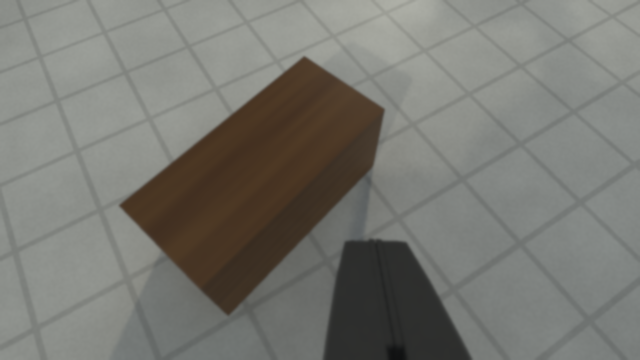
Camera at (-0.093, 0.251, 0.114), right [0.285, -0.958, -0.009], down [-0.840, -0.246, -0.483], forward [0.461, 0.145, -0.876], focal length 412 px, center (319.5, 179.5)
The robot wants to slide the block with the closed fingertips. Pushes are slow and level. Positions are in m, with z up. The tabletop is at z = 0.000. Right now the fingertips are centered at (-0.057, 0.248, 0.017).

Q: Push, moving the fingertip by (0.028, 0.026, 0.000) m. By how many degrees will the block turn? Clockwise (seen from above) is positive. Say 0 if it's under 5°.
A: -32

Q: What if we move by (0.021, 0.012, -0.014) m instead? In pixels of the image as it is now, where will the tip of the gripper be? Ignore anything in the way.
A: (347, 193)

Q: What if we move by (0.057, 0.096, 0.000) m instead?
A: (139, 22)
